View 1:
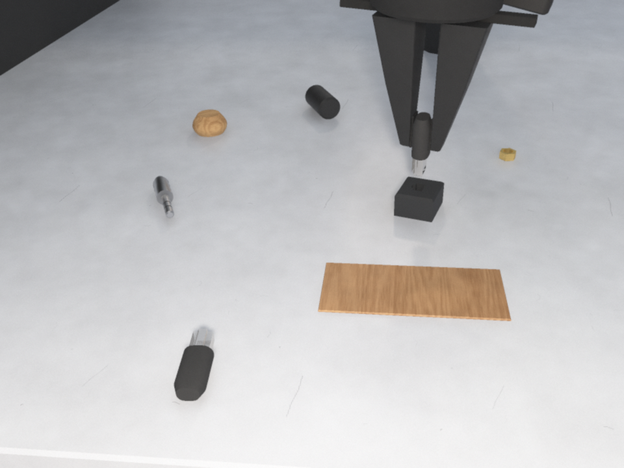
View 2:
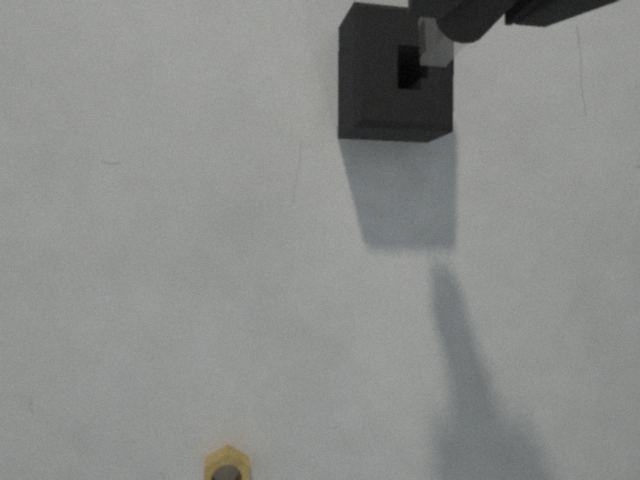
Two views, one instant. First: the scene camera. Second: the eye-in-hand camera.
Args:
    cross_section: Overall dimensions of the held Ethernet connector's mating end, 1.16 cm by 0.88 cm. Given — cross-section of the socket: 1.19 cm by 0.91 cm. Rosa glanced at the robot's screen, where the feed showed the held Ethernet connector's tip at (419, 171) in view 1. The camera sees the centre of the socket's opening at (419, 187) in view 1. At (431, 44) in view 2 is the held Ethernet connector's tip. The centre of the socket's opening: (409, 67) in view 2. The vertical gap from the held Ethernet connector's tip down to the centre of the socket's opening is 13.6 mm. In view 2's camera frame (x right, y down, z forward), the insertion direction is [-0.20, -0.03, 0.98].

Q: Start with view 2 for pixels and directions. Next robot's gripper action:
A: Tilt the held Ethernet connector's back end 8° down in the image, pivoting on its leading end. Move the held Ethernet connector 1 mm down in the image. Then guide it straight in.
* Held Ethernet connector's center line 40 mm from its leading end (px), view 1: (422, 124)
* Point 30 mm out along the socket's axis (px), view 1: (421, 150)
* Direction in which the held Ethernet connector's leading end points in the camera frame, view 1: [0.05, 0.77, 0.63]
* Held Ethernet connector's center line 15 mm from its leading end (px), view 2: (459, 7)
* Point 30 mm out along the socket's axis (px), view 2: (465, 20)
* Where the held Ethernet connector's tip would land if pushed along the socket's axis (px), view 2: (409, 63)
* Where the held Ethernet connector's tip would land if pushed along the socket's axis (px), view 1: (418, 187)

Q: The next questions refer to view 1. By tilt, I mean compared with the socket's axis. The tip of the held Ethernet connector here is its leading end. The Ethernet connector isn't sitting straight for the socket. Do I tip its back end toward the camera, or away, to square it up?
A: Away

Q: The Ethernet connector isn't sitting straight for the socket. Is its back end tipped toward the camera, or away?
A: Toward
